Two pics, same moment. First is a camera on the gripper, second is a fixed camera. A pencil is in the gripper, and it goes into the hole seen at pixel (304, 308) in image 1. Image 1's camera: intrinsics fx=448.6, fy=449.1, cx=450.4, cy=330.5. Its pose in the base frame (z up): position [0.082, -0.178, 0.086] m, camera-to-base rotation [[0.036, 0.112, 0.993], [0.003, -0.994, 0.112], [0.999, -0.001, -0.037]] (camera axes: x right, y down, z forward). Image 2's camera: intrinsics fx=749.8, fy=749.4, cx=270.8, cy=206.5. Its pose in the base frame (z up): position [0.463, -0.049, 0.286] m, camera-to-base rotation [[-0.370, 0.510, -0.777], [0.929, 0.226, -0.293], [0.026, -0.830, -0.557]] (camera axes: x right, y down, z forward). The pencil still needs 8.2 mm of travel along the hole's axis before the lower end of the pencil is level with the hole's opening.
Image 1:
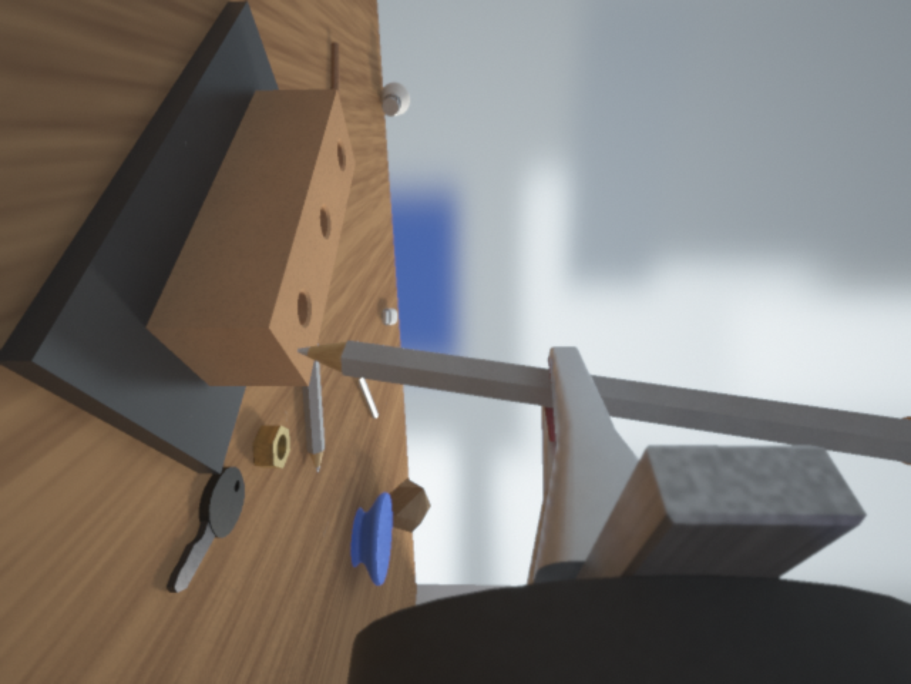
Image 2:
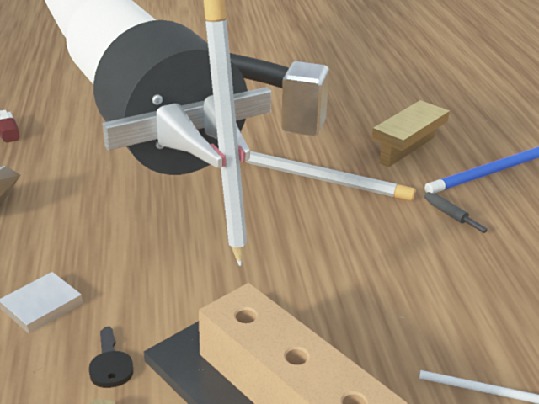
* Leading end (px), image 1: (298, 350)
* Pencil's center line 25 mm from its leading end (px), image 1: (400, 365)
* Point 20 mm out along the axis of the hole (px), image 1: (372, 308)
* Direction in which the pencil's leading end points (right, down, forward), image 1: [-0.98, -0.13, 0.16]
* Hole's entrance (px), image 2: (245, 315)
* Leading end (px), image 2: (240, 265)
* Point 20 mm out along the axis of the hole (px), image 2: (246, 283)
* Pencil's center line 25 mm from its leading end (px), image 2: (235, 221)
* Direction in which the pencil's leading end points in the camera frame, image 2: [0.07, 0.90, 0.42]
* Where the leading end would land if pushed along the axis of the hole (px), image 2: (240, 277)
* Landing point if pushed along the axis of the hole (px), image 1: (263, 350)
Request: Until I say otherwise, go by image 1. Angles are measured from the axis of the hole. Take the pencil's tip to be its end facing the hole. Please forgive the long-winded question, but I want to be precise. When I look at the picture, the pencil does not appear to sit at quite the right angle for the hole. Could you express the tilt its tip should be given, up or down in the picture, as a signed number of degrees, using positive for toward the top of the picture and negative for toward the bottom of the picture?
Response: -7.4°
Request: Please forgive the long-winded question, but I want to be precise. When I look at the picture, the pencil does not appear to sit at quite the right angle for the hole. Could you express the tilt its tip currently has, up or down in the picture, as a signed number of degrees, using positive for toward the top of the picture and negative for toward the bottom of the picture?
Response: +7.4°
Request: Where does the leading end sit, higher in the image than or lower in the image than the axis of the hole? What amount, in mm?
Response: 11.0 mm lower
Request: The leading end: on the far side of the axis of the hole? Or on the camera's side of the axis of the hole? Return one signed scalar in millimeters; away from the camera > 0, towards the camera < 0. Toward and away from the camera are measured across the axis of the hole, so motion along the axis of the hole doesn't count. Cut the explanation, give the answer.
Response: -26.8
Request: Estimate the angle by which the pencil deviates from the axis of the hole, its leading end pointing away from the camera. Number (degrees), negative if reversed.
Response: 7.3
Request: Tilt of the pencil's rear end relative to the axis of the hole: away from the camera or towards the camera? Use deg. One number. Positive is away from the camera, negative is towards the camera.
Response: -7.3
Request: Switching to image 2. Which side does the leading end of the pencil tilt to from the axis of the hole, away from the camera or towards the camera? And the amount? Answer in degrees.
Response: 9.0 deg towards
